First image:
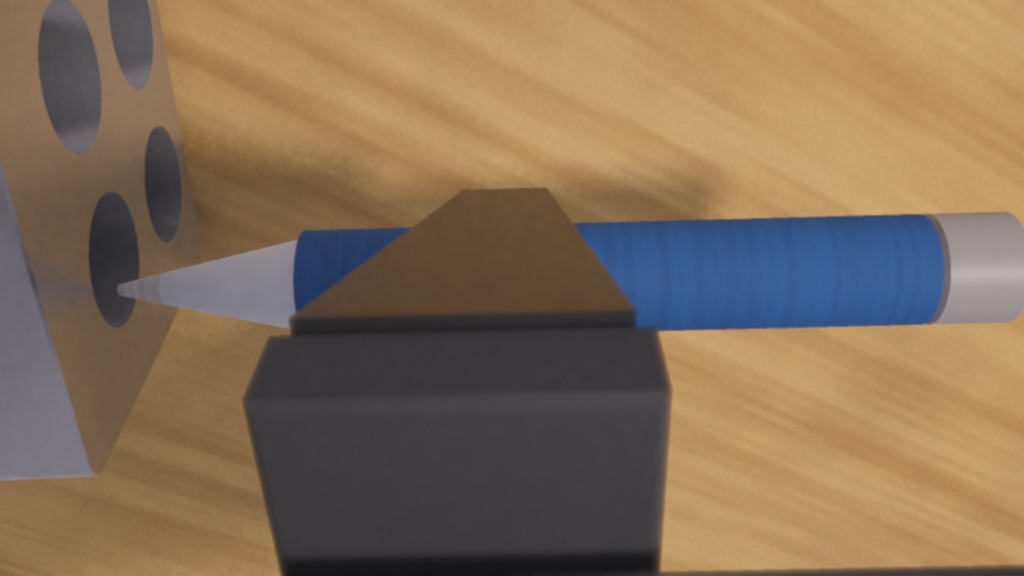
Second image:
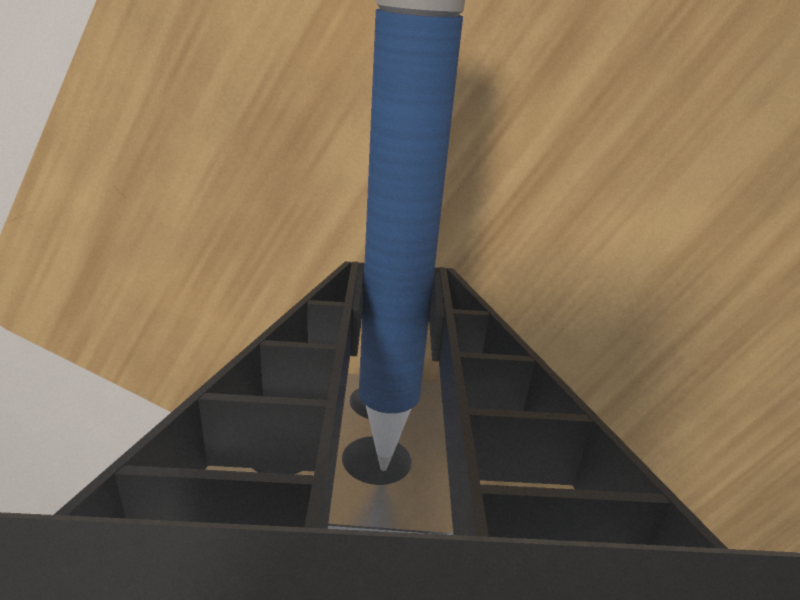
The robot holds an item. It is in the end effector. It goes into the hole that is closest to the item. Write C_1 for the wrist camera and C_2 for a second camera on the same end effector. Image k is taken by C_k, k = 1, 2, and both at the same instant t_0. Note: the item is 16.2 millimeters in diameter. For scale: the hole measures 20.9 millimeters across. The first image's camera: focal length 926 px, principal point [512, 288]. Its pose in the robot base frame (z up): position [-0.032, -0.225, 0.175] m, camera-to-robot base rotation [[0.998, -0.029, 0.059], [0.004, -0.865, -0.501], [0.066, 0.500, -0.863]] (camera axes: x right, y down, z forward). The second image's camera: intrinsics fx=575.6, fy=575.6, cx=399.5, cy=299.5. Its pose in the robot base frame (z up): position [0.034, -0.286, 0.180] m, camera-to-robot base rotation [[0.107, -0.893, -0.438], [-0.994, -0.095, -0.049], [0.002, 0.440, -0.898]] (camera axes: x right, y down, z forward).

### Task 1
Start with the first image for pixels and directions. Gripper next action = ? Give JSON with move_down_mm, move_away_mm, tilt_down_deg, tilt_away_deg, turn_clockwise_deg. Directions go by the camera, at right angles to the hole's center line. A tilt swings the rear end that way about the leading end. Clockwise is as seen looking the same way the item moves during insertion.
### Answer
{"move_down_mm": -4.5, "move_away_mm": 4.3, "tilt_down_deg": 0, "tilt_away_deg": 5, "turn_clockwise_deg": 0}
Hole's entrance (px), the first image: [115, 259]
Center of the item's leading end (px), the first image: [120, 289]
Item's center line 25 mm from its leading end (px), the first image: [288, 285]
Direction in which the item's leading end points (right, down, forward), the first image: [-1.00, 0.03, 0.02]
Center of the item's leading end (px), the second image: [383, 468]
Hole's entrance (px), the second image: [377, 459]
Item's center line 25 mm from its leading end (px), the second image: [388, 401]
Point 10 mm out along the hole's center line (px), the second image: [380, 432]
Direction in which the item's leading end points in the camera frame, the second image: [-0.07, 0.86, 0.50]
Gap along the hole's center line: 2.0 mm
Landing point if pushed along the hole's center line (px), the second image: [382, 474]
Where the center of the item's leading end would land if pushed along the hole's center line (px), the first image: [106, 290]

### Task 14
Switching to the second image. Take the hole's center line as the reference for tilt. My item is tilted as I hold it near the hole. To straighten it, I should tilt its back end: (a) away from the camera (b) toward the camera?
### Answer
a
